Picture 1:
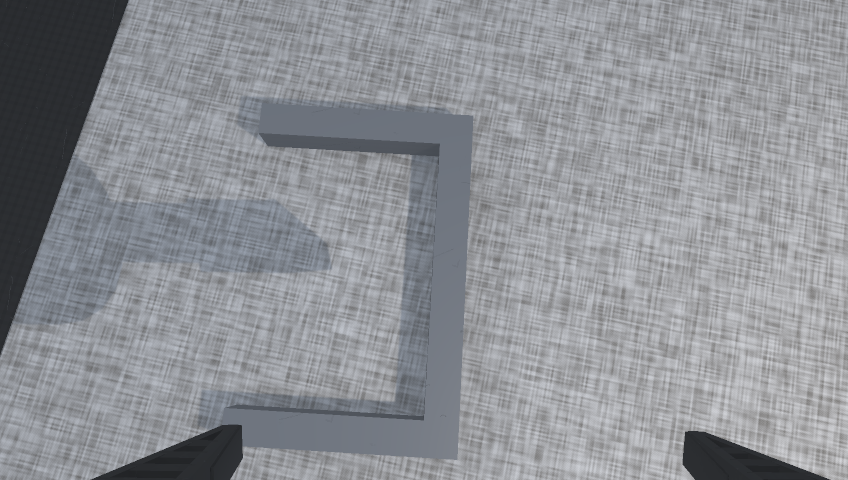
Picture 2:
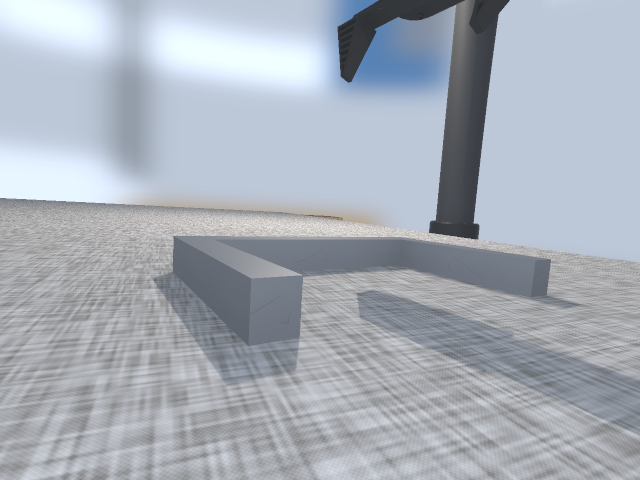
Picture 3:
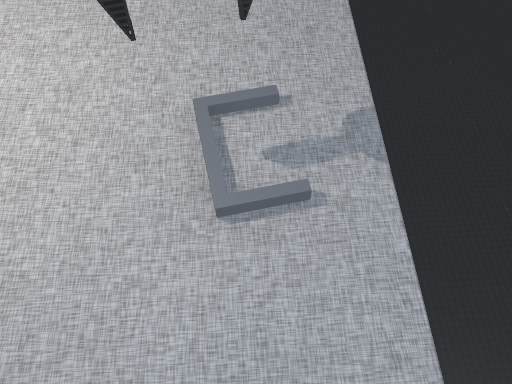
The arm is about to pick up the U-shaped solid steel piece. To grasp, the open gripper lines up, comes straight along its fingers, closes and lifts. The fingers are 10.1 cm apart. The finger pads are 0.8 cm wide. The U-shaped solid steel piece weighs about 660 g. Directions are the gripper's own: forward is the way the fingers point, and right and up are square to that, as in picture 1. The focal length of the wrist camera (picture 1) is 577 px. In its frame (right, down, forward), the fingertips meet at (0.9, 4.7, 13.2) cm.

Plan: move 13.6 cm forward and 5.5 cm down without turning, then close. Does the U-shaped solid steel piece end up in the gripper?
No.

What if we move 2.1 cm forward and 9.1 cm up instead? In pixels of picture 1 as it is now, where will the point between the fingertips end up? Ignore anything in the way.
(465, 50)
